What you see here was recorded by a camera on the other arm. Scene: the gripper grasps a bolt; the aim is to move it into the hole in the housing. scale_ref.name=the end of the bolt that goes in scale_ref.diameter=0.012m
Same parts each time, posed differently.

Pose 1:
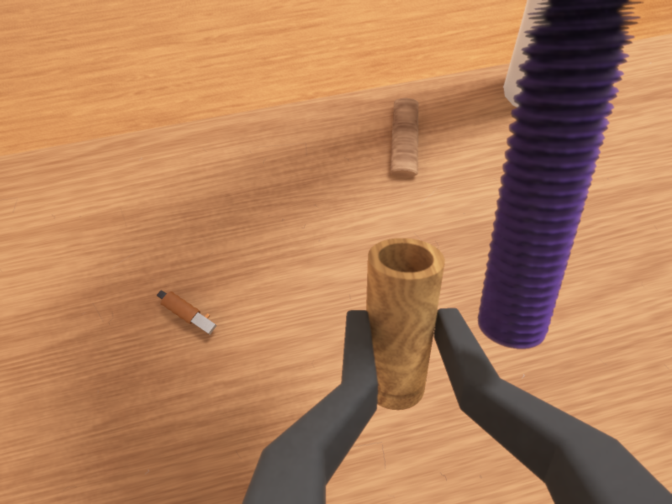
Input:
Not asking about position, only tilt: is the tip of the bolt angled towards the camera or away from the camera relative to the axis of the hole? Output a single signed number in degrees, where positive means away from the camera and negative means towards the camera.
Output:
1.2
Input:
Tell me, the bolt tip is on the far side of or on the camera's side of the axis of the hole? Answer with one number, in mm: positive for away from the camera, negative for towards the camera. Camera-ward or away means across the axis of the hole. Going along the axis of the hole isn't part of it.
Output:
-20.3
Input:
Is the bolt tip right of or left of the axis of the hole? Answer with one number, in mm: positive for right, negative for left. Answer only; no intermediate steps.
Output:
23.1
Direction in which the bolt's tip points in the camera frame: [0.07, 0.84, 0.53]
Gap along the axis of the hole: 1.8 mm

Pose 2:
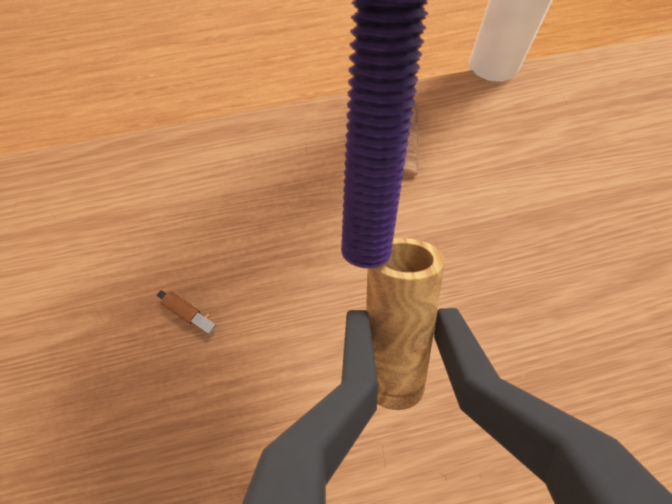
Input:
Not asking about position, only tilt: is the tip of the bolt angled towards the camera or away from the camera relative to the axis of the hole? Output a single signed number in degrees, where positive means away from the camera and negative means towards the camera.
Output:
7.7
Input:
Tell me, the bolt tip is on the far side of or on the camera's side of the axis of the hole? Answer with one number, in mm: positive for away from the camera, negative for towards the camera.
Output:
-4.5
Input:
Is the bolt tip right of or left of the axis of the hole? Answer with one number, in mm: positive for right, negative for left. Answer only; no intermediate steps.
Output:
-9.5
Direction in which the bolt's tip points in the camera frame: [-0.03, 0.76, 0.64]
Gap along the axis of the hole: 3.3 mm

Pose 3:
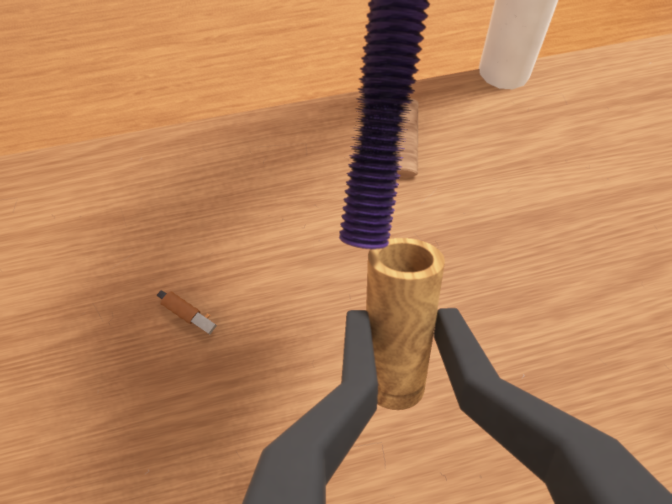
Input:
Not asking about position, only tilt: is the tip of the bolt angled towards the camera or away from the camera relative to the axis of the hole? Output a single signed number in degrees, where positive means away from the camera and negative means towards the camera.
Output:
-14.7
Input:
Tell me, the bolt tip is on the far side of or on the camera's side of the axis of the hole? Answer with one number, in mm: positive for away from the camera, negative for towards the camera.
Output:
-3.8
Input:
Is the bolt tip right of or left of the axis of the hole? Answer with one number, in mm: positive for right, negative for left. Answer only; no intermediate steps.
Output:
-10.2
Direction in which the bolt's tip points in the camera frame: [-0.12, 0.94, 0.31]
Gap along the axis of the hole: 5.9 mm

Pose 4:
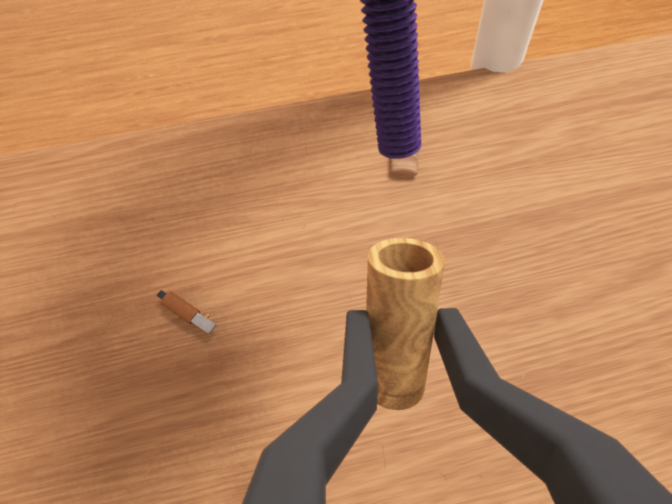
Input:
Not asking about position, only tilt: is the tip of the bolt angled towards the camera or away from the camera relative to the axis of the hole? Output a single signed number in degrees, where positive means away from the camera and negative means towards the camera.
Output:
13.8
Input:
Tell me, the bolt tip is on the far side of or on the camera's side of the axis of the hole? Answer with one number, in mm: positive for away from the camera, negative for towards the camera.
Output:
24.4
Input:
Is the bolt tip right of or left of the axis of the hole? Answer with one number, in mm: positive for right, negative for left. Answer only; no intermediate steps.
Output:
-3.8
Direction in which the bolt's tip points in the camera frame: [0.18, 0.70, 0.69]
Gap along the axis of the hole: 19.3 mm

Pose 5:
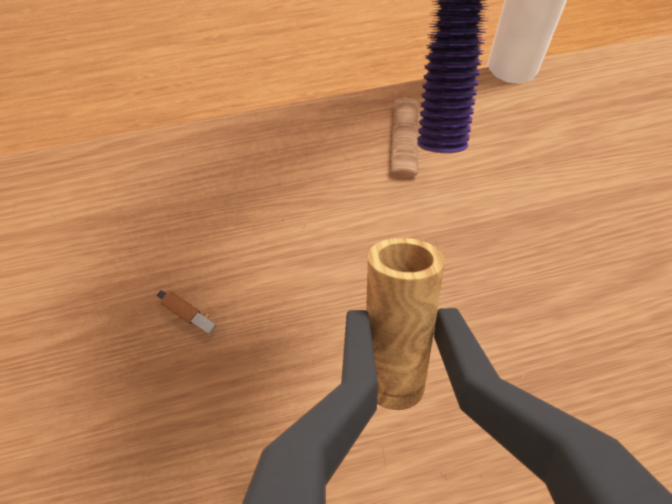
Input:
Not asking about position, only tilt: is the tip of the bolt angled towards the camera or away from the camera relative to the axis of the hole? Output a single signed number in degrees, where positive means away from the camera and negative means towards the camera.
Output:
0.0
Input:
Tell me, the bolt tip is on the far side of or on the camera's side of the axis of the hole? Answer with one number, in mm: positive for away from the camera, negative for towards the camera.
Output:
11.5
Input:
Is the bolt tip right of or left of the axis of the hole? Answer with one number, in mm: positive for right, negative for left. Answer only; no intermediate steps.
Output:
5.5
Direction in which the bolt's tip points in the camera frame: [0.02, 0.85, 0.53]
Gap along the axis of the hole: 24.2 mm

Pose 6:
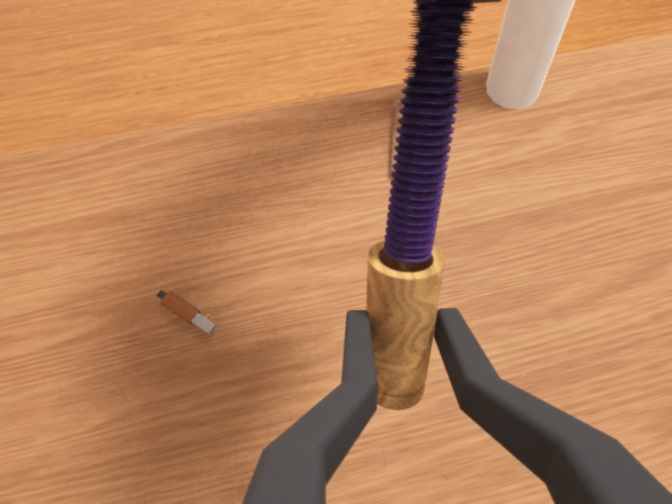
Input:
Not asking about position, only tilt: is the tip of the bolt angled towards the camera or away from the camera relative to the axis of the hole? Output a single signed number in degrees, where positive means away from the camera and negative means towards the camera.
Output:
-4.3
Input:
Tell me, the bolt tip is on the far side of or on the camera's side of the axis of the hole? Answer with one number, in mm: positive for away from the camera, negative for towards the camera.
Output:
-0.1
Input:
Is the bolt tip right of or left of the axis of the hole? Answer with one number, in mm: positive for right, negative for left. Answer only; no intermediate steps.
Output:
0.2
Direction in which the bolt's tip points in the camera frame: [-0.04, 0.88, 0.47]
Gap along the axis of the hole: 1.5 mm

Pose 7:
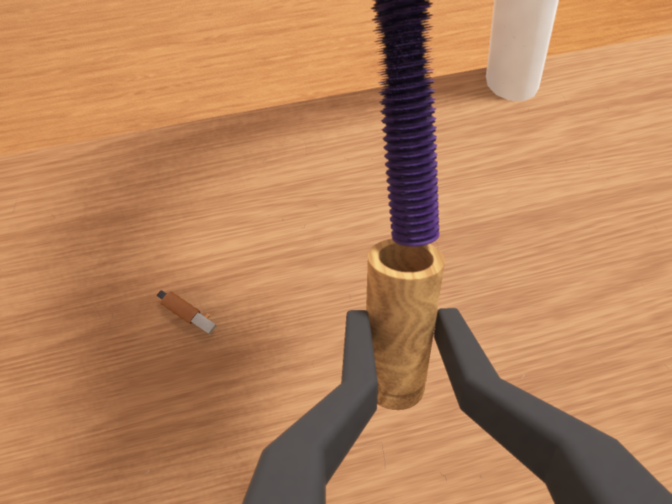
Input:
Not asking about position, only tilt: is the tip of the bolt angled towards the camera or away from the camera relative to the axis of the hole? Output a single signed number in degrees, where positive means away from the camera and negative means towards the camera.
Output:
-4.8
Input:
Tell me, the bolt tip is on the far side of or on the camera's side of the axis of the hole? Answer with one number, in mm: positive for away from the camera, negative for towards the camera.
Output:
3.8
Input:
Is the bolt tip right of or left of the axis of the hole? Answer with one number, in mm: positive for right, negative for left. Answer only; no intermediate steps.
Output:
1.8
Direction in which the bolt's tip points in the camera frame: [0.14, 0.89, 0.43]
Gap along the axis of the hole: 3.6 mm

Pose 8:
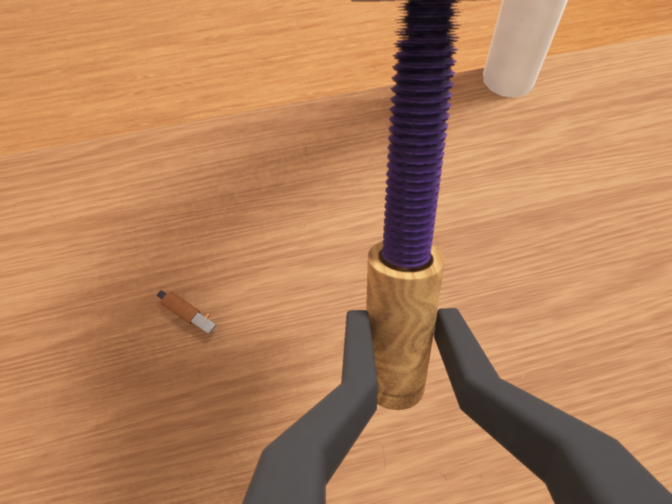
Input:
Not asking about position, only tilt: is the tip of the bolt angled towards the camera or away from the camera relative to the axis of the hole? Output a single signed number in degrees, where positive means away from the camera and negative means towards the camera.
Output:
0.0
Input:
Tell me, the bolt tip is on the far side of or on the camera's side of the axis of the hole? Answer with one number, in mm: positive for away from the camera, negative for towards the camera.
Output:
0.0
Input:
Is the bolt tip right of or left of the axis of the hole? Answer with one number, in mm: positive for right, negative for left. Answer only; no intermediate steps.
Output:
0.0
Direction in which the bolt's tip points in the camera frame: [0.02, 0.85, 0.53]
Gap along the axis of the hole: 0.5 mm
